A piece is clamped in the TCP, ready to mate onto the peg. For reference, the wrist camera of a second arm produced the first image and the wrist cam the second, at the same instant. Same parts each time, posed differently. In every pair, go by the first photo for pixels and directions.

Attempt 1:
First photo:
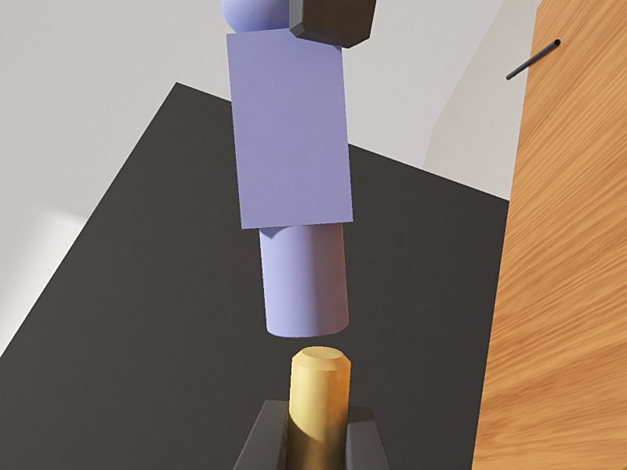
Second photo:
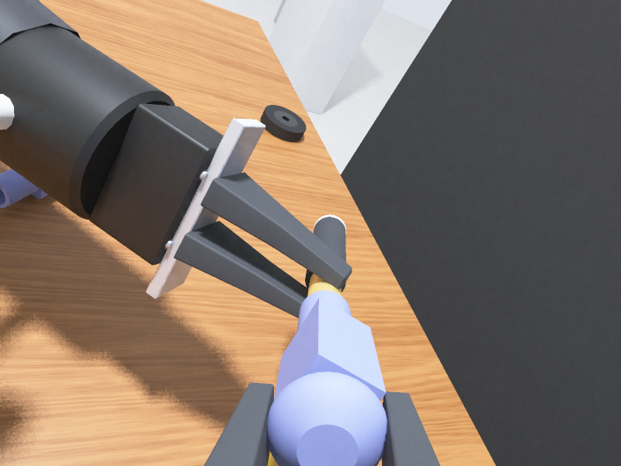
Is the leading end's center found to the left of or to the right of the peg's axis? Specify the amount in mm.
left, 3.5 mm

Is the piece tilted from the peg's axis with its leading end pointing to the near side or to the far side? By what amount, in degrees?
far side, 1°

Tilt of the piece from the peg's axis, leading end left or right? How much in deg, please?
right, 8°

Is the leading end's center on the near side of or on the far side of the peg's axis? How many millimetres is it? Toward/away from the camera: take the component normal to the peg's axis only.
near side, 0.8 mm

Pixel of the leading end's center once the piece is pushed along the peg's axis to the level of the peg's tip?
(306, 352)

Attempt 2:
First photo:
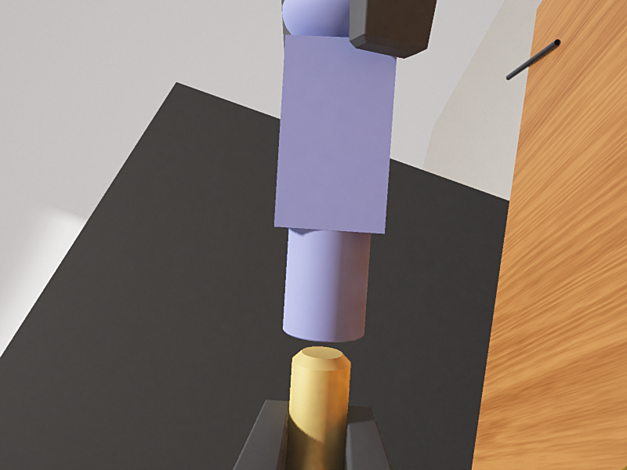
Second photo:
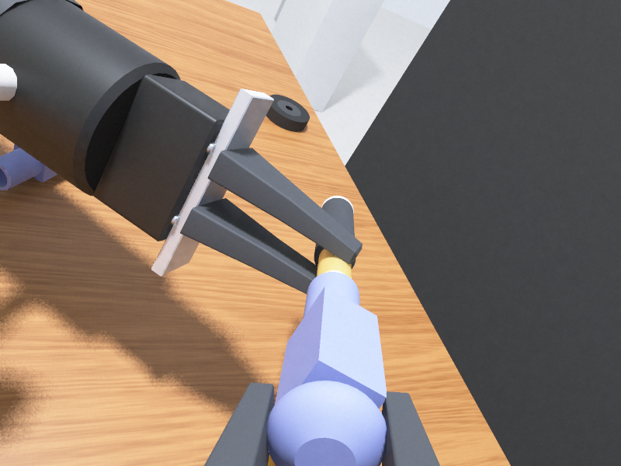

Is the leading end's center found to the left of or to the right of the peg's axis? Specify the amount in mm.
0.0 mm

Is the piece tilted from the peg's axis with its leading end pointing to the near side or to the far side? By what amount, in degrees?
0°

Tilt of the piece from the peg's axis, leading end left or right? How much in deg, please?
0°

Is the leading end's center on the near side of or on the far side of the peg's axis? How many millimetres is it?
0.0 mm

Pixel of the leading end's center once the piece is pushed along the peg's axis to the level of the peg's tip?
(322, 352)

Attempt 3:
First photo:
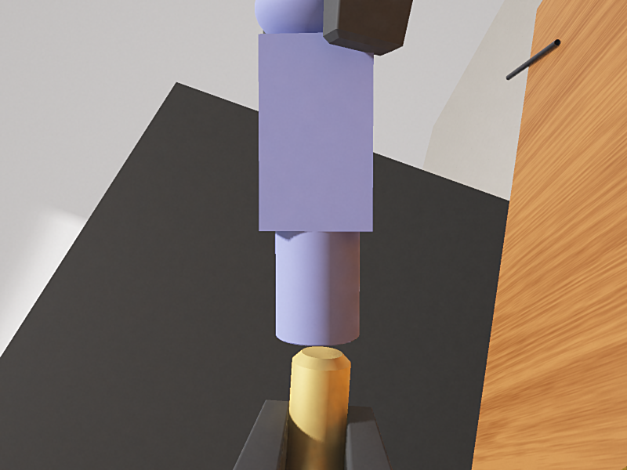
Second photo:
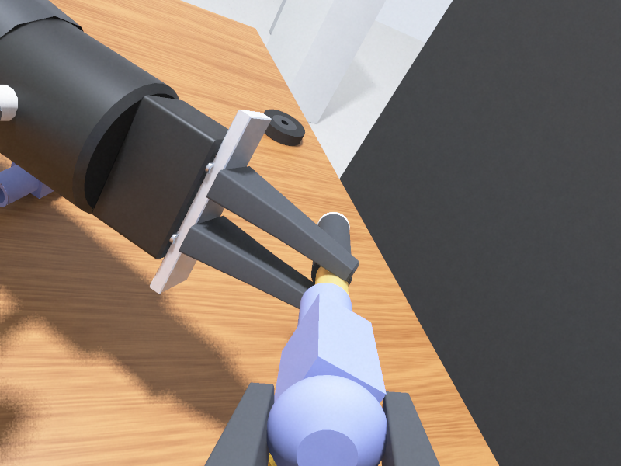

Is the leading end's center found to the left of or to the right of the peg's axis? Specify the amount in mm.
left, 1.3 mm

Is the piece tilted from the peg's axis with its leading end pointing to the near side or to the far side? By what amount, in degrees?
0°

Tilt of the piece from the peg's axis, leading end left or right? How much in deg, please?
right, 4°

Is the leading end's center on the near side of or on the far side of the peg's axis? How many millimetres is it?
near side, 2.7 mm

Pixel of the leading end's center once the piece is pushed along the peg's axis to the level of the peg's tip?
(316, 355)

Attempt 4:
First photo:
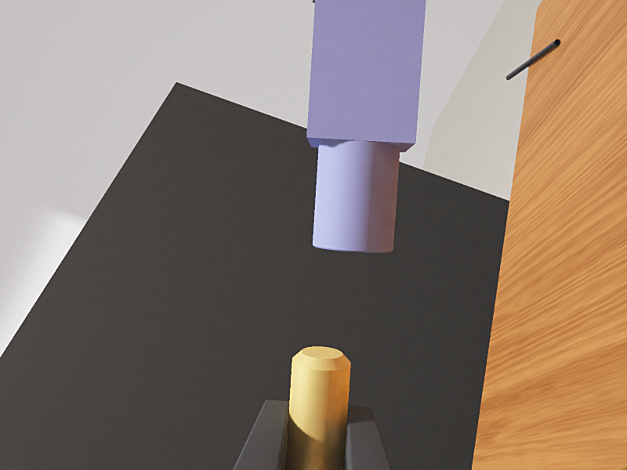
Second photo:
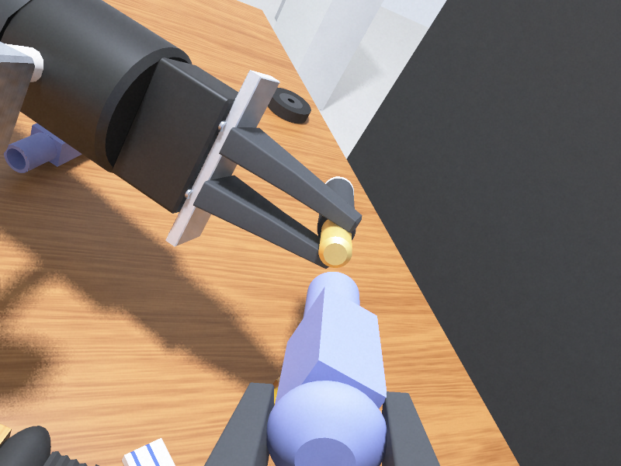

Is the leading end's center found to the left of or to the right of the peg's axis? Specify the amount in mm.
right, 5.4 mm

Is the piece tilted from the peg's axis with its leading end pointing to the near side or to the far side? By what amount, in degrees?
0°

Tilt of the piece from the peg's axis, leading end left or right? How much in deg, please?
0°

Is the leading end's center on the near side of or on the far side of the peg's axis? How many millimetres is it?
far side, 2.9 mm

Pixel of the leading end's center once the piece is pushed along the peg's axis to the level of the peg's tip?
(345, 350)

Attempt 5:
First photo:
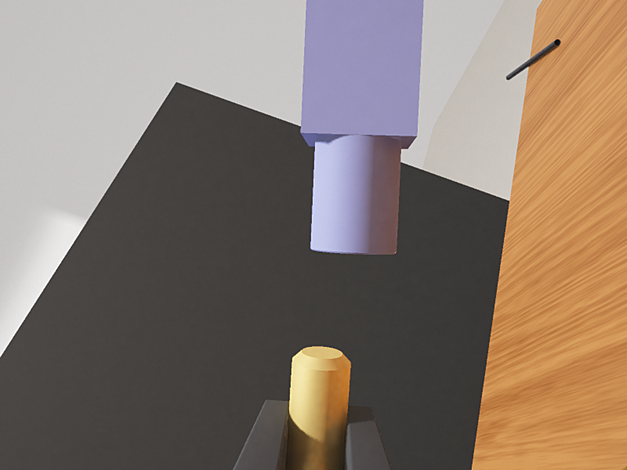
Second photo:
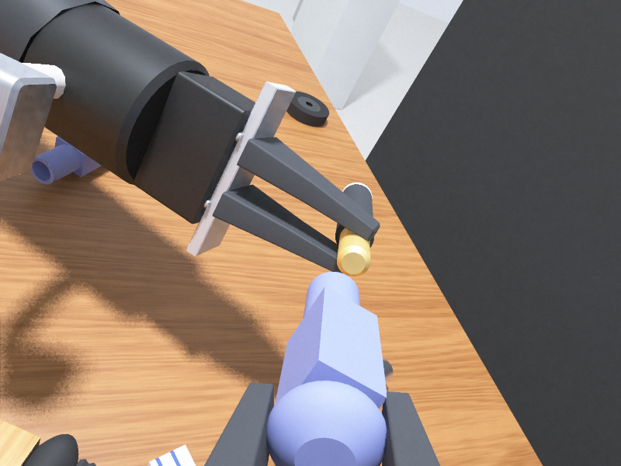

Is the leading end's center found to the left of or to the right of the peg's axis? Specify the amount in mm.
right, 5.5 mm

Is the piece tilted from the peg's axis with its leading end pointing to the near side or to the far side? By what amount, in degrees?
near side, 2°

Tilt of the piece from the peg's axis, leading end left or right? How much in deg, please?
right, 1°

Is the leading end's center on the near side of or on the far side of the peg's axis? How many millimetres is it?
near side, 4.6 mm

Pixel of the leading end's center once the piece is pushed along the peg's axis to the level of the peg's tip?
(345, 360)
